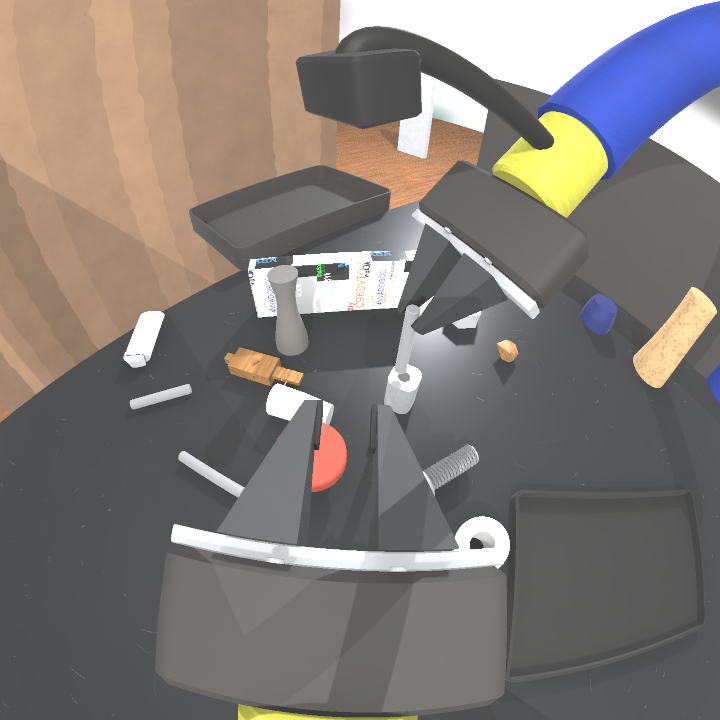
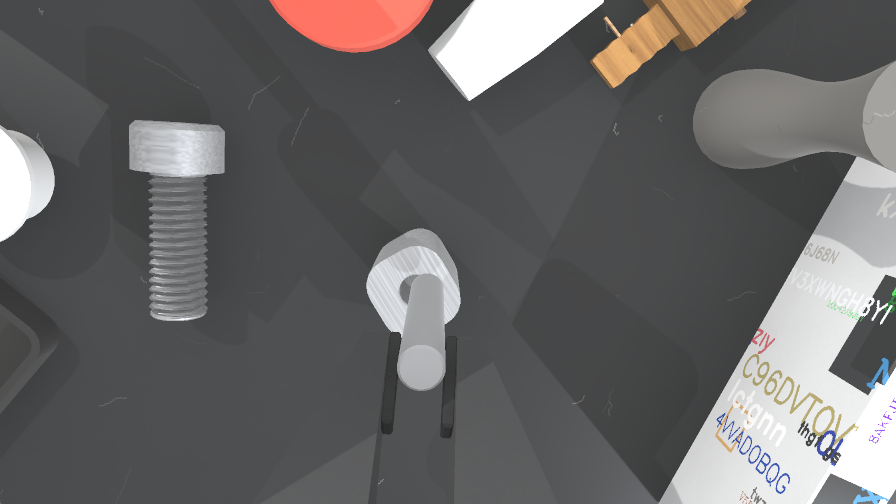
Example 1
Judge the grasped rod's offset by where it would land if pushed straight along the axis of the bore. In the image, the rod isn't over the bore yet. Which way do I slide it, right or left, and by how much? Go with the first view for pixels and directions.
Right, 3.7 mm

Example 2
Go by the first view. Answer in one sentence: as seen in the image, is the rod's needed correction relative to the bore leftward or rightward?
Its needed correction is rightward.

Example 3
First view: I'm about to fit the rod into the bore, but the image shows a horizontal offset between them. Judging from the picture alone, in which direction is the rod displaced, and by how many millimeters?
Left, 3.7 mm.

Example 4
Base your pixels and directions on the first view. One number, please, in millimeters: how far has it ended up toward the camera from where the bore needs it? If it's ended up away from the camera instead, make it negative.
-0.7 mm

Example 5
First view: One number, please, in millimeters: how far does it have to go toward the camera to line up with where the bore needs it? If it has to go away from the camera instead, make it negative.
+0.7 mm

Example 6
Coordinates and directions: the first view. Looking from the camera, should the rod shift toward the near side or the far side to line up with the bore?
Near side
